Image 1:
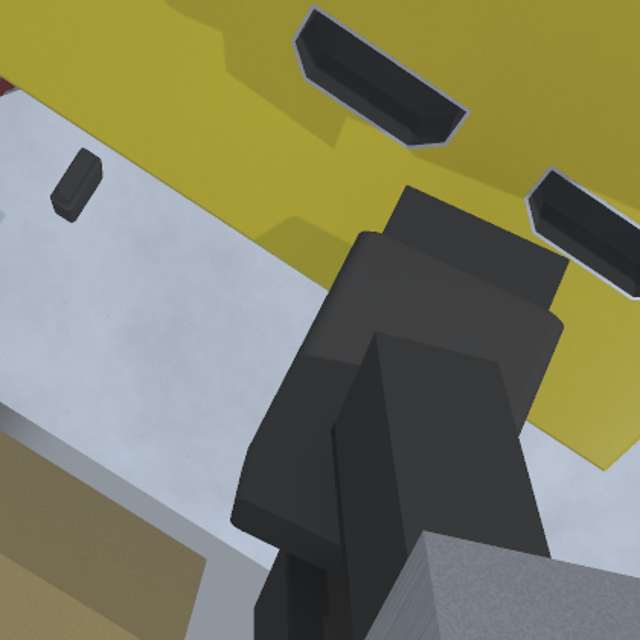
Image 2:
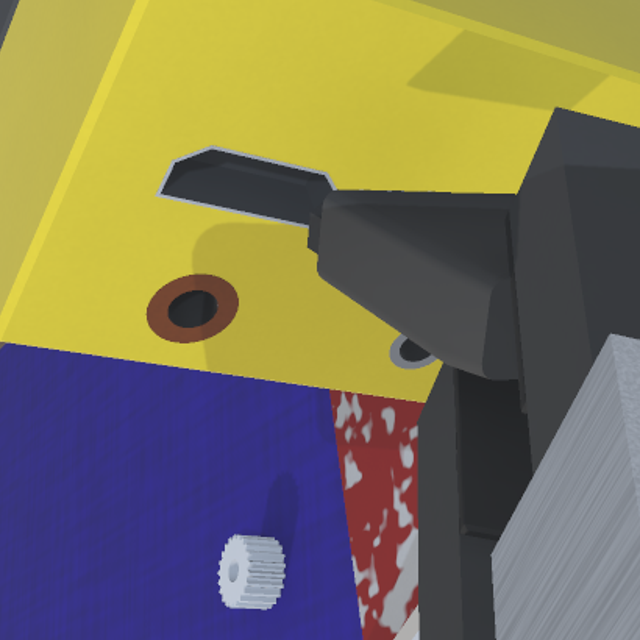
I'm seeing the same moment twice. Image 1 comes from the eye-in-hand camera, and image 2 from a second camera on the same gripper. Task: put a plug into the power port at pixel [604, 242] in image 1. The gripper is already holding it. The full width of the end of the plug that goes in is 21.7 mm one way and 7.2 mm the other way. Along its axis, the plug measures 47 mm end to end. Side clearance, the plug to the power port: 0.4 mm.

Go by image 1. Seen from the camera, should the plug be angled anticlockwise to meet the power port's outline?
No
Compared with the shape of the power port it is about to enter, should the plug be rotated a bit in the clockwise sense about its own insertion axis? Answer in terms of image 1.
Yes
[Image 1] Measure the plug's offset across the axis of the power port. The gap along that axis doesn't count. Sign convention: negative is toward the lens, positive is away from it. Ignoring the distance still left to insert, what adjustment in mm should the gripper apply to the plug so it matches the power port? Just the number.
1.5
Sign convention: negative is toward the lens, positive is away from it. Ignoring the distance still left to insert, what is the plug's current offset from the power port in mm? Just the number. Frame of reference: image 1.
-1.5
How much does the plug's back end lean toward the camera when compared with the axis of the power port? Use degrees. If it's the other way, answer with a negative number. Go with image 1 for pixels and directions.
-25
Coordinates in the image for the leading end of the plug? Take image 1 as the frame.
[480, 236]
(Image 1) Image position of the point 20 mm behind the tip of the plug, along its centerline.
[420, 365]
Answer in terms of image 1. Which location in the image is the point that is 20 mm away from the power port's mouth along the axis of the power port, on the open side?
[591, 323]
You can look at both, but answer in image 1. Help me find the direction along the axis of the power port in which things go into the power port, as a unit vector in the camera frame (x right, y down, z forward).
[0.30, -0.59, 0.75]
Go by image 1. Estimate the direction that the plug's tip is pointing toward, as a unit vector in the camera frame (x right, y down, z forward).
[0.42, -0.82, 0.38]
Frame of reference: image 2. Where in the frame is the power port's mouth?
[256, 187]
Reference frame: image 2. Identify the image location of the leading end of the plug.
[390, 218]
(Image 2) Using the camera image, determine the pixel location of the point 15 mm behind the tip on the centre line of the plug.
[445, 247]
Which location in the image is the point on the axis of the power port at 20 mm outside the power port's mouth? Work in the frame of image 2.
[295, 294]
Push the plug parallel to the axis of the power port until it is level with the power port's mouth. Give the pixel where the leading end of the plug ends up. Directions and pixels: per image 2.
[373, 180]
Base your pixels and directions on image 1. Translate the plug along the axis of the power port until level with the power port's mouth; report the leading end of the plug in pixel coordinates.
[489, 208]
